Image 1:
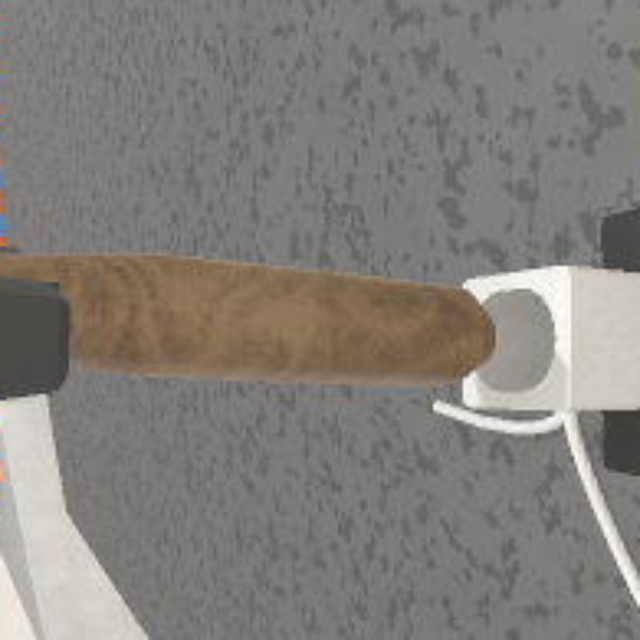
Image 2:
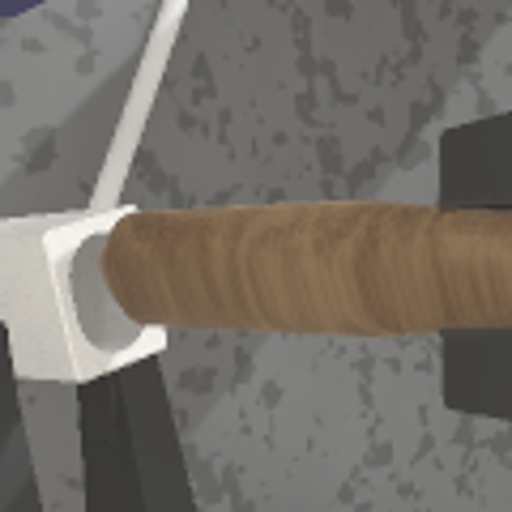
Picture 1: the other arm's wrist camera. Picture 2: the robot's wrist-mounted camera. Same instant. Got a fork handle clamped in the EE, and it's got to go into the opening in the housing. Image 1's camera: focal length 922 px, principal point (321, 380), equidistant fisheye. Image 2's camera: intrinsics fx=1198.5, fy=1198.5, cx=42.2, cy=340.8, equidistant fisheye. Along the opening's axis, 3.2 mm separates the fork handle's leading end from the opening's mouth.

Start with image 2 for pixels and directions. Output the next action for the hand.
Swing the fork handle's tail end 3 deg toward the viewer, pivoting on its leading end. Turn it 11 deg clockwise, as seen from its tail end. Shift the fork handle 2.8 mm toward the bottom of the picture and 0.7 mm away from the viewer. Then guide it straight in.
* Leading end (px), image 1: (472, 340)
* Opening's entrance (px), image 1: (510, 340)
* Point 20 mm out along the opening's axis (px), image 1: (355, 336)
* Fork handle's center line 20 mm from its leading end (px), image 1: (316, 328)
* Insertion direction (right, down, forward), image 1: [0.89, 0.00, 0.46]
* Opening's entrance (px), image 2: (109, 292)
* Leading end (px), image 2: (121, 269)
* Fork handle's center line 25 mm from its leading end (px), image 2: (279, 268)
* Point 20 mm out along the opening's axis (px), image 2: (222, 290)
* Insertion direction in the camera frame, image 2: [-0.58, -0.02, 0.81]
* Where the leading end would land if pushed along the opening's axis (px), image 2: (104, 269)
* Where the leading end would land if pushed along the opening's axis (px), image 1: (494, 341)
